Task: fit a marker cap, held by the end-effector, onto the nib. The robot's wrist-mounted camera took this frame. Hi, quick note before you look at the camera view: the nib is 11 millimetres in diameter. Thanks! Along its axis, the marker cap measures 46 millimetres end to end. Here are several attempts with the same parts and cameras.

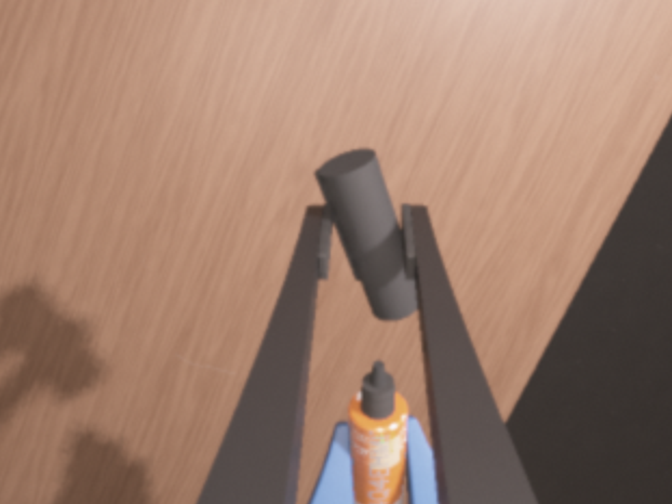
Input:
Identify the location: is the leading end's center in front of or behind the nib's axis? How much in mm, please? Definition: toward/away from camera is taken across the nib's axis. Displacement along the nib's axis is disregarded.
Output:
Behind, 4.7 mm
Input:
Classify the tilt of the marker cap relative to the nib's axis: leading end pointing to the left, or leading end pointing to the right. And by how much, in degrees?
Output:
Right, 17.7°
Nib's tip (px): [378, 363]
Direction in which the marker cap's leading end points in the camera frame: [0.30, 0.84, 0.45]

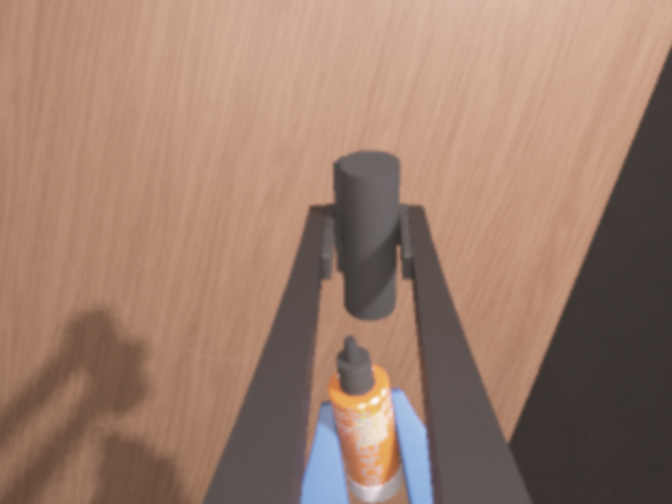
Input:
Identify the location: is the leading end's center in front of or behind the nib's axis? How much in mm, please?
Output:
Behind, 8.3 mm
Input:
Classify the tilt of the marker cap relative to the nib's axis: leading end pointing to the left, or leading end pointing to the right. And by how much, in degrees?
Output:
Left, 7.1°
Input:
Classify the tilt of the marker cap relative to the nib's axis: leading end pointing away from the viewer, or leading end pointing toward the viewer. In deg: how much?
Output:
Away, 3.9°
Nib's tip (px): [349, 339]
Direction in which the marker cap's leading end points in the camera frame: [0.00, 0.84, 0.55]

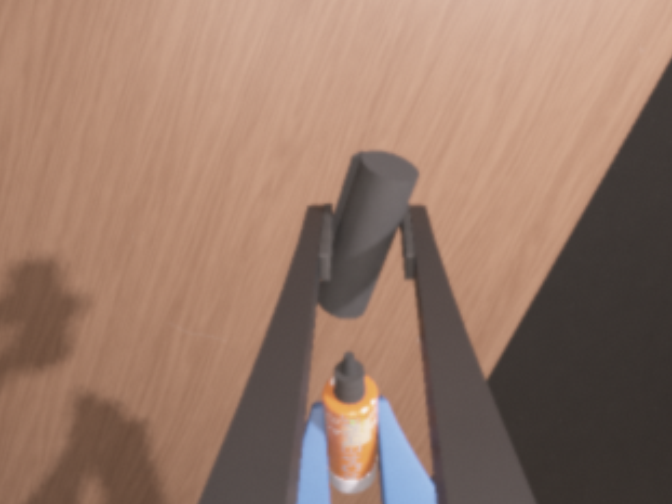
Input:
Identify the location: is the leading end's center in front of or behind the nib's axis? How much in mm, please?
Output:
In front, 1.8 mm
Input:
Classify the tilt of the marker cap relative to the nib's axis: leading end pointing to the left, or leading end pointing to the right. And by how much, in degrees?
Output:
Left, 17.0°
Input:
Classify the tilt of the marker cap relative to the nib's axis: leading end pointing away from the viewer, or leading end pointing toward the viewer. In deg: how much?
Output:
Toward, 0.6°
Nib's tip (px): [348, 355]
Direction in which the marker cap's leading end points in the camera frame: [-0.29, 0.81, 0.51]

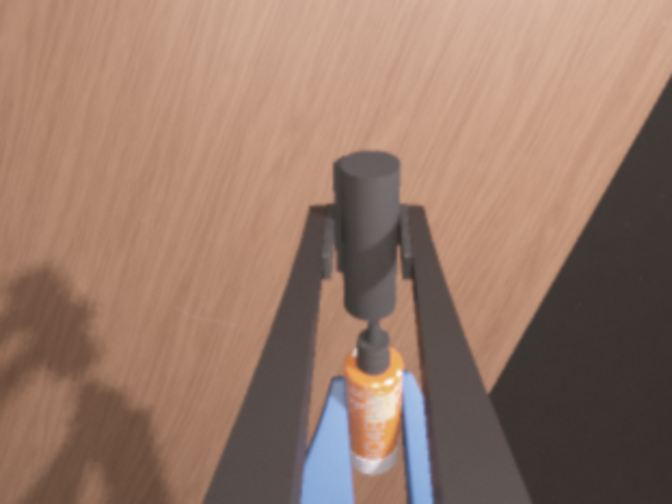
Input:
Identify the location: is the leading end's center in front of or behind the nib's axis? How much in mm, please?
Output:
Behind, 1.8 mm
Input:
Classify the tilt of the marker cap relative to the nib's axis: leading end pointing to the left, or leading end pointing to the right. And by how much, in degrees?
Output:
0.0°
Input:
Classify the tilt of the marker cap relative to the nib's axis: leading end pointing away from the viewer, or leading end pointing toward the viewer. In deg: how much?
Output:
0.0°
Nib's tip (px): [373, 321]
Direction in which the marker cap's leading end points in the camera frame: [0.00, 0.84, 0.55]

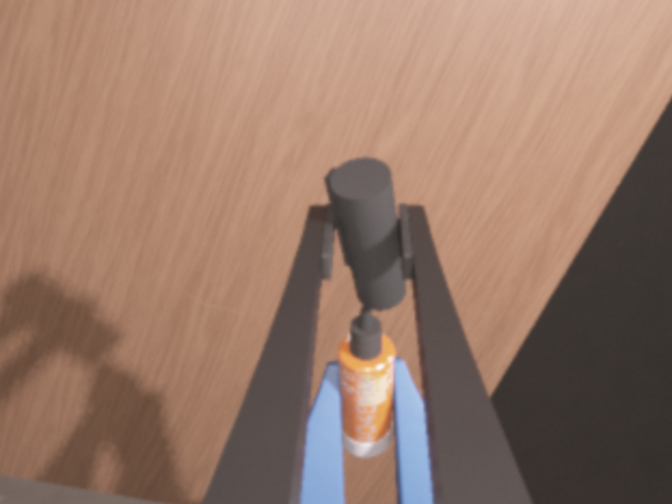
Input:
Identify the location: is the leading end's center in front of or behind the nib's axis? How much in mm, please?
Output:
Behind, 0.4 mm
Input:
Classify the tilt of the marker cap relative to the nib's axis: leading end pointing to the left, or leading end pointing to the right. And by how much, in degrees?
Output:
Right, 7.2°
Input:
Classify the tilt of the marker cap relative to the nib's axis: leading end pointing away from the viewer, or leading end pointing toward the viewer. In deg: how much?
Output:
Away, 13.3°
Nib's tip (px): [365, 308]
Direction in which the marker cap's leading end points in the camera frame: [0.13, 0.68, 0.72]

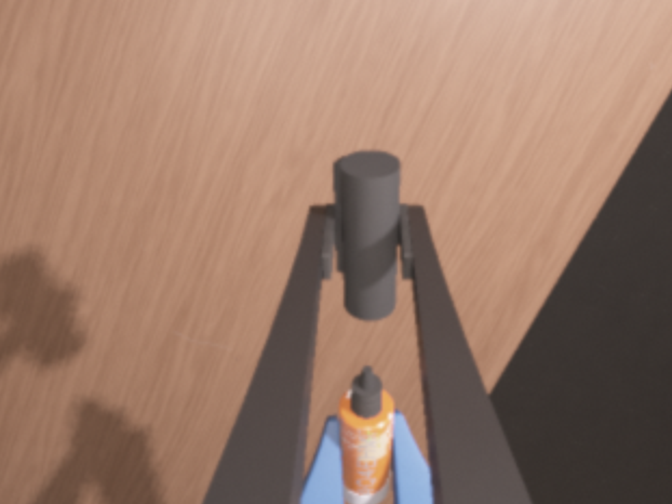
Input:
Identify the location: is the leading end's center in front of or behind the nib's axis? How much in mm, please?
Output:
Behind, 1.6 mm
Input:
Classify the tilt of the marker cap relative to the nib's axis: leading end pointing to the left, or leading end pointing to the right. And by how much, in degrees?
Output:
Right, 1.2°
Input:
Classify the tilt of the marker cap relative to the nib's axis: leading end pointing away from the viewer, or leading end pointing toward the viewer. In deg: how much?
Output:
0.0°
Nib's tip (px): [367, 368]
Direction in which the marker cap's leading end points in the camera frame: [0.00, 0.84, 0.55]

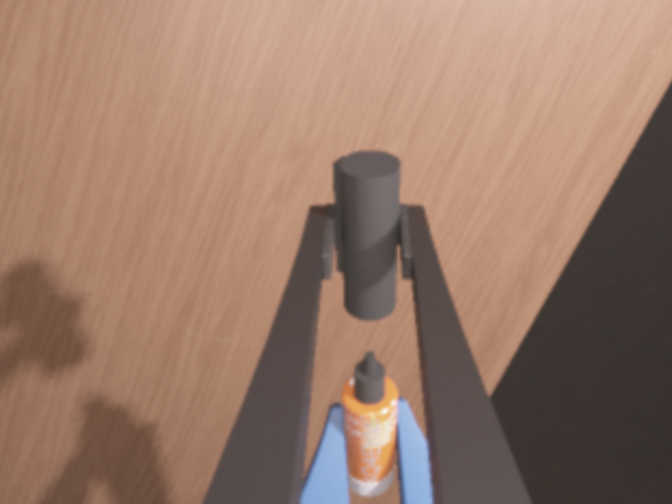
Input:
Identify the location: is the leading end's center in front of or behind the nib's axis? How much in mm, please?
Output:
0.0 mm
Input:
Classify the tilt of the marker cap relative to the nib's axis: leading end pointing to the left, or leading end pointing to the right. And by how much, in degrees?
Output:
0.0°
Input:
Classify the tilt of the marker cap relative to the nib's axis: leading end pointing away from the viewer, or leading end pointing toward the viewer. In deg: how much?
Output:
0.0°
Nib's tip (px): [369, 354]
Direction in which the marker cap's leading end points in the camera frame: [0.00, 0.84, 0.55]

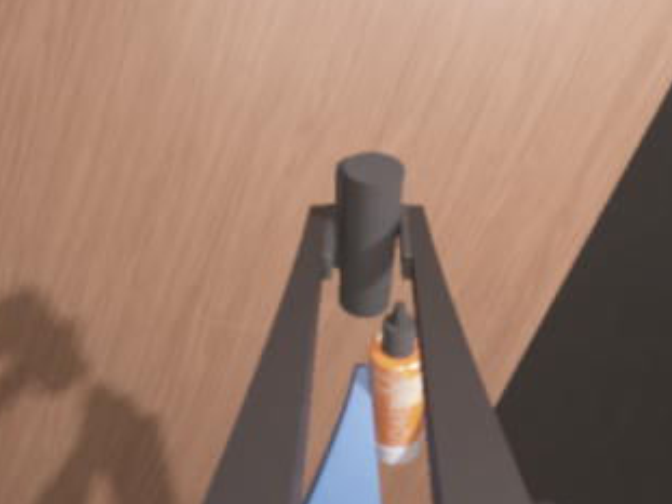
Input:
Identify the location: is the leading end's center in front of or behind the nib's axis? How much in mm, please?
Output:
Behind, 0.1 mm
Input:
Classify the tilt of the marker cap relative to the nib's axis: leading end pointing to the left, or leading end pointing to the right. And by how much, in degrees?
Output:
Left, 3.6°
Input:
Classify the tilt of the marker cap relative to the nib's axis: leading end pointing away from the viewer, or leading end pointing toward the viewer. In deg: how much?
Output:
Away, 6.5°
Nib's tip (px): [399, 303]
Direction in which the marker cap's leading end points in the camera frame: [-0.06, 0.79, 0.61]
